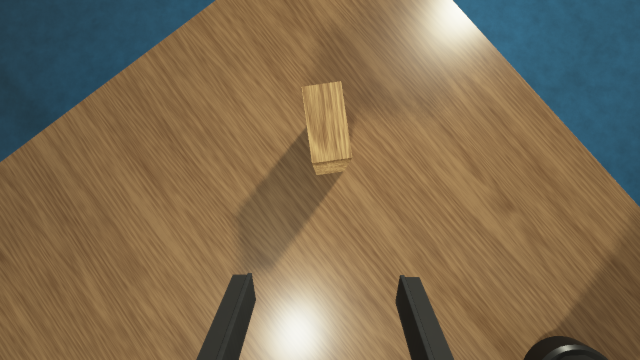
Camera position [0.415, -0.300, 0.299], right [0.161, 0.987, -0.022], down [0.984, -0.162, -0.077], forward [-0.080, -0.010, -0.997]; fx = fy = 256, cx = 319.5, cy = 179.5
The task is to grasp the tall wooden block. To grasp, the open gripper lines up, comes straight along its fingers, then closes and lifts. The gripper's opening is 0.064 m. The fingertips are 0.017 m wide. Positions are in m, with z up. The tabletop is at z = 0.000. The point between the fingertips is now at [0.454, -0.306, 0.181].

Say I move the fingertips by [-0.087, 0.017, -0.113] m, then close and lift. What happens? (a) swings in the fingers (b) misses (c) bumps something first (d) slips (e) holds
e

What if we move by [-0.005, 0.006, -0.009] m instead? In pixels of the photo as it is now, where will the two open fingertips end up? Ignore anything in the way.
[270, 266] and [403, 268]

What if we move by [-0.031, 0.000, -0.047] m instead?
[267, 213] and [367, 214]

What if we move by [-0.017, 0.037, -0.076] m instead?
[327, 221] and [414, 222]

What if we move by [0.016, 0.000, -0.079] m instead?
[286, 272] and [371, 273]

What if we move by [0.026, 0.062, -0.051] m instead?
[378, 286] and [480, 287]

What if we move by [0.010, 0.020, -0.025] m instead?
[306, 283] and [425, 285]

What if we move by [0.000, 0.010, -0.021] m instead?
[283, 270] and [404, 272]
